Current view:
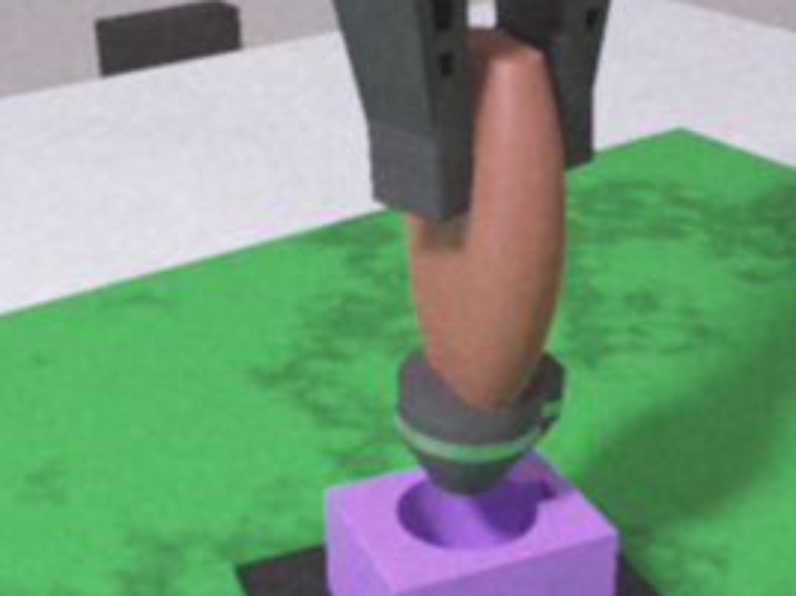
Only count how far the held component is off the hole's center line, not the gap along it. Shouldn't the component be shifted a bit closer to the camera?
Yes

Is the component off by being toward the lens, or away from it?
Away from the lens, 2.1 mm.

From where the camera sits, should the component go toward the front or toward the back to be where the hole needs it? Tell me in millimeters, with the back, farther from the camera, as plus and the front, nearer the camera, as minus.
-2.1 mm

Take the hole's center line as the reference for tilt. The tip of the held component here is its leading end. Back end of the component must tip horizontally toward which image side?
Left

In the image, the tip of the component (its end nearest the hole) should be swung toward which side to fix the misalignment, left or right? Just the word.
right
